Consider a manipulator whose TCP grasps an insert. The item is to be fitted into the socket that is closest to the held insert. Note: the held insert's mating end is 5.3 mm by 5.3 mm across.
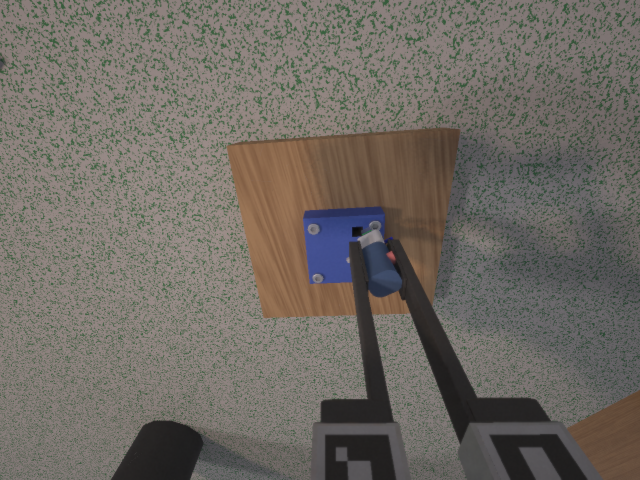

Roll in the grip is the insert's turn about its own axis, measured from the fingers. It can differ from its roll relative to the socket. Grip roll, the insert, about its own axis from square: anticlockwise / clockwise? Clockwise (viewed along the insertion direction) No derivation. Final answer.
anticlockwise
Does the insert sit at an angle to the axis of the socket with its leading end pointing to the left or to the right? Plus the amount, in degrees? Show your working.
Leading end at (367, 232)
30 mm back along its center line: (377, 261)
If it were straight, that would be at (377, 261)
The difference has a component of 0.0 px to the right
At about 2.39 px/mm, that's 0.0 / 2.39 = 0.0 mm
Its back end leans asin(0.0 / 30) = 0° that way
Answer: 0 degrees
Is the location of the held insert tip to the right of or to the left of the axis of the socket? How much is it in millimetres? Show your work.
Leading end at (367, 232), socket at (357, 231)
Gap along the axis ≈ 2.4 mm
Pushed straight in, it lands at (366, 230)
Its miss has a component of 9.5 px to the right
Scale that way ≈ 1.87 px/mm
Offset = 9.5 / 1.87 = 5.1 mm
Answer: right, 5.1 mm
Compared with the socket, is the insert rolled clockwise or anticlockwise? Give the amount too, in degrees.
anticlockwise, 27 degrees
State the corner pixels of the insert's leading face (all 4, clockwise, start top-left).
(360, 230), (369, 225), (374, 233), (365, 238)
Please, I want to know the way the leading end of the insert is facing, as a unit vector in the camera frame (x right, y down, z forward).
[0.03, -0.44, 0.90]
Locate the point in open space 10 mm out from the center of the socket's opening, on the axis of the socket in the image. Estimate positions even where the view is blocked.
(359, 239)
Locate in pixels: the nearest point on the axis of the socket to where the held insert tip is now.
(357, 233)
